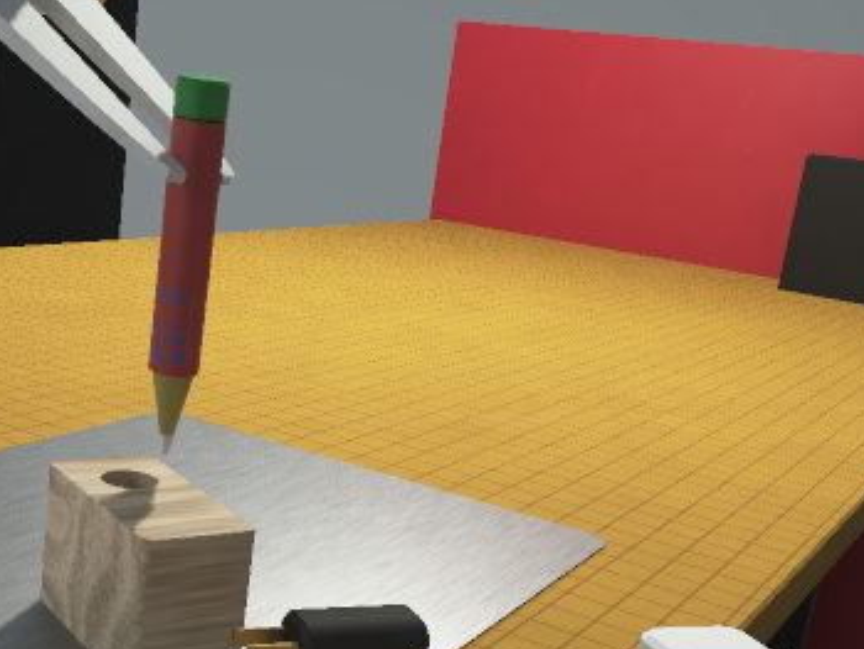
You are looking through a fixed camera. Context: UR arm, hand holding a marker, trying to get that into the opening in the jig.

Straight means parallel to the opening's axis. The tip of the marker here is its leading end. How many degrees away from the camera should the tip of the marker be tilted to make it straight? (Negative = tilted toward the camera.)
-4°
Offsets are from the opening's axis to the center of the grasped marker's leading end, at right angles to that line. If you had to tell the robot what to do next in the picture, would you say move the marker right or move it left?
I'd say move it left.
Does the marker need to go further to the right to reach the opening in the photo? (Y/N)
N
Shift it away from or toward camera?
Toward
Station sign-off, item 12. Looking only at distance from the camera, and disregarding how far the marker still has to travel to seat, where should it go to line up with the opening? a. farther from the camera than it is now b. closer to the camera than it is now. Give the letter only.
b
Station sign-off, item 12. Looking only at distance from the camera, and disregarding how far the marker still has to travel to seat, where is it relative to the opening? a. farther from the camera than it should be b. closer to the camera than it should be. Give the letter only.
a
